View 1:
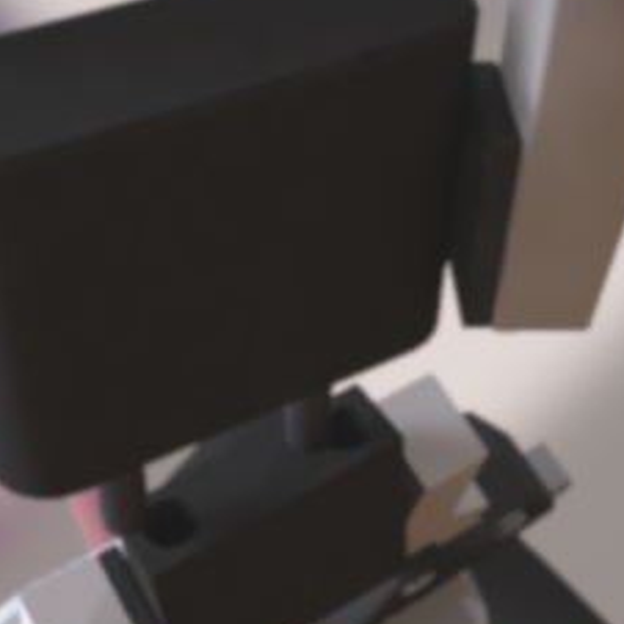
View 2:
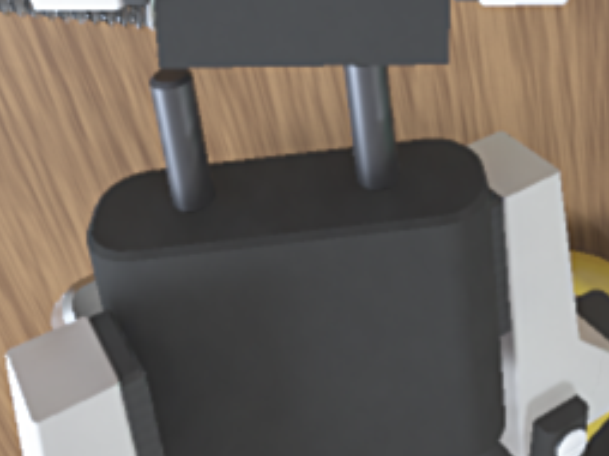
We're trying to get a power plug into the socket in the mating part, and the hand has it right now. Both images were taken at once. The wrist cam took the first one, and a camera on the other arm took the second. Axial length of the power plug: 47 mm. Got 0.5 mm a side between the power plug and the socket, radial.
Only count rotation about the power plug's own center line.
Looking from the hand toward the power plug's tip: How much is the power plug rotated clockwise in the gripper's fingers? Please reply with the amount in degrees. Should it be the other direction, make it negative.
-28
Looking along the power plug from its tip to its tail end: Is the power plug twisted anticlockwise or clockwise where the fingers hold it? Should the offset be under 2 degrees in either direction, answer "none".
clockwise
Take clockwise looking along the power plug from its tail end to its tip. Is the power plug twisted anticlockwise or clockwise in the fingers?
anticlockwise
